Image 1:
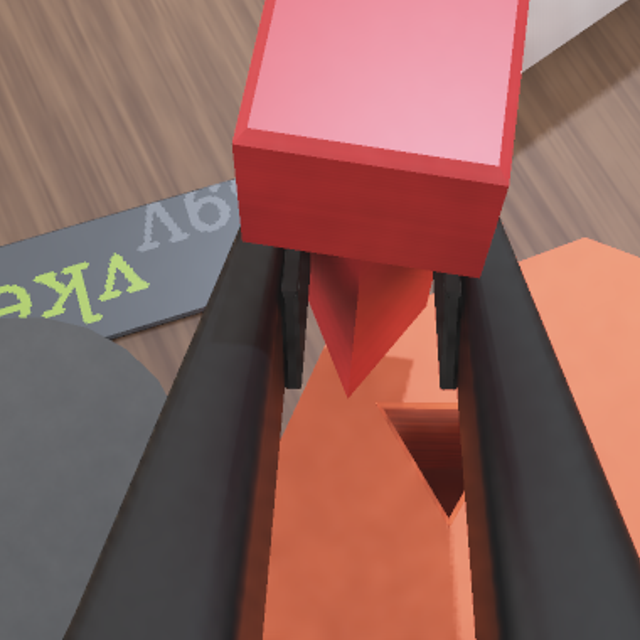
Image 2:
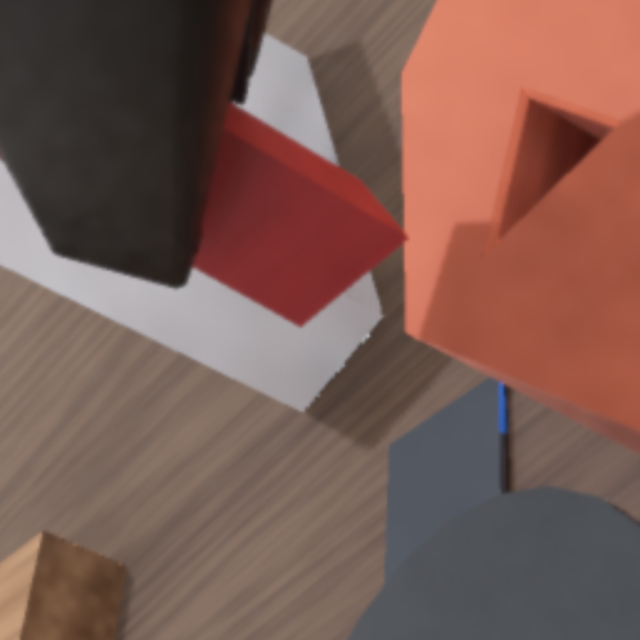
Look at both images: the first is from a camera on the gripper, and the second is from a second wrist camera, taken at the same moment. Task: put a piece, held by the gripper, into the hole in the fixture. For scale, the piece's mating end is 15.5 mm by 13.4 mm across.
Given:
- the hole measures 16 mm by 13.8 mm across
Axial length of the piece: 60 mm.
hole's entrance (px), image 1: [447, 443]
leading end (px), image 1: [359, 329]
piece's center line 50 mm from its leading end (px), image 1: [382, 111]
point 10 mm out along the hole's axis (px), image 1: [453, 418]
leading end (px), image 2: [355, 247]
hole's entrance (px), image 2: [540, 154]
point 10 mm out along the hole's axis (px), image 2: [451, 103]
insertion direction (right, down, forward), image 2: [0.84, 0.46, 0.31]
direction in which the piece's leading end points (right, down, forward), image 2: [0.82, 0.49, 0.29]
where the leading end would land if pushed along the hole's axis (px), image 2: [436, 290]
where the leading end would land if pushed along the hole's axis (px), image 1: [358, 356]
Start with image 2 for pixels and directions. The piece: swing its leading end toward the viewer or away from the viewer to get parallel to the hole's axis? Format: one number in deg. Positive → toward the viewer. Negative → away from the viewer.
-1
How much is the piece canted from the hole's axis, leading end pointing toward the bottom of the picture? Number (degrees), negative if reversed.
2
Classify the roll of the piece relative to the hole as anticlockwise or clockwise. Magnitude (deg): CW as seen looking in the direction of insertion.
clockwise, 8°
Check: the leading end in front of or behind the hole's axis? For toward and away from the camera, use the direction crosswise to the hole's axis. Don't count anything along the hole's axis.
behind
